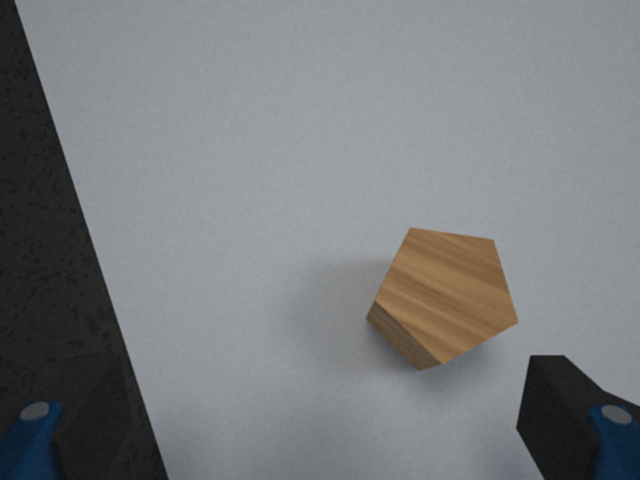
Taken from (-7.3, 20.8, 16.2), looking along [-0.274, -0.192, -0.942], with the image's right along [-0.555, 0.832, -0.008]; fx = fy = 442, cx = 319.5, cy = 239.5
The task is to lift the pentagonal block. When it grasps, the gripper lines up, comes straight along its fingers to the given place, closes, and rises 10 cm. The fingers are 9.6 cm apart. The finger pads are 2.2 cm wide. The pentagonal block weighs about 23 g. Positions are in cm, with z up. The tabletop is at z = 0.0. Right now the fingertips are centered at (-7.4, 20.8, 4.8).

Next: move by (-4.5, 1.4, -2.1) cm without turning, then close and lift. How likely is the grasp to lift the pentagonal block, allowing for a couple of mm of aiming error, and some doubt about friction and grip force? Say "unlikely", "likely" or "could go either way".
likely

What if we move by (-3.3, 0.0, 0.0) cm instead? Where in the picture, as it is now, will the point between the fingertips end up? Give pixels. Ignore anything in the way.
(392, 282)

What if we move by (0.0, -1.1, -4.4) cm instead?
(297, 375)
